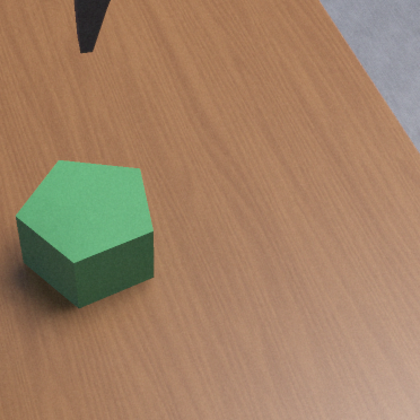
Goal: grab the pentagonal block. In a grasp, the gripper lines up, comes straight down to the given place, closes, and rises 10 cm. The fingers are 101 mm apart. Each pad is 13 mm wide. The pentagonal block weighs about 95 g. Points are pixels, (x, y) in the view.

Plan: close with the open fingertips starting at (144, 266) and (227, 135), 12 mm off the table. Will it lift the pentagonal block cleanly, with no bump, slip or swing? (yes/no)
no
